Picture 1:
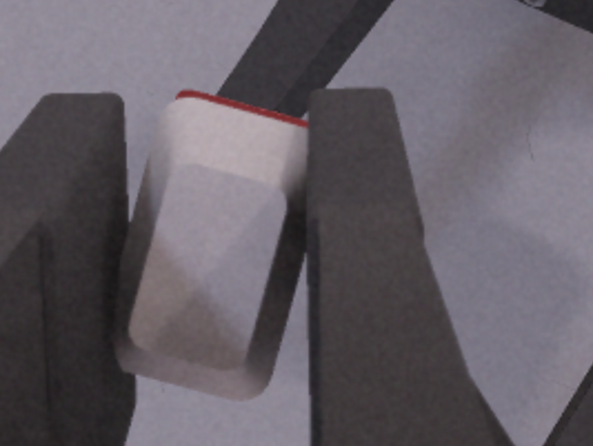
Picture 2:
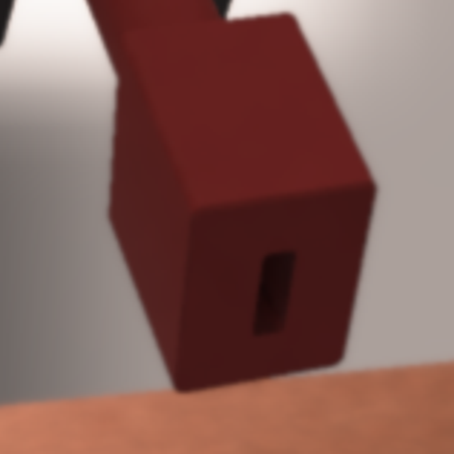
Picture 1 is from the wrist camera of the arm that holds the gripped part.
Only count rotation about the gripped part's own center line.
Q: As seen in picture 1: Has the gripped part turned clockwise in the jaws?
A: yes
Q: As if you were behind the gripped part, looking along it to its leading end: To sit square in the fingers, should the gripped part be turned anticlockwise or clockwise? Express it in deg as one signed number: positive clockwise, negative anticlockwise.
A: -16
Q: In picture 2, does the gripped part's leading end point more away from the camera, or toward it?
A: toward
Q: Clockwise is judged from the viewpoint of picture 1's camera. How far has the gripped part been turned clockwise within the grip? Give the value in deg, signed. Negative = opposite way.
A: 16
